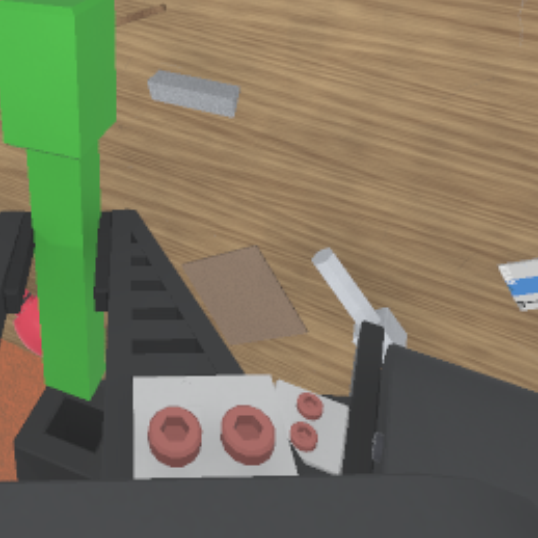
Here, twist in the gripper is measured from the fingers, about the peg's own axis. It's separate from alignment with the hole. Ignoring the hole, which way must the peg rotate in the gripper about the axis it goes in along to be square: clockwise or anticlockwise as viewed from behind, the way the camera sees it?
anticlockwise
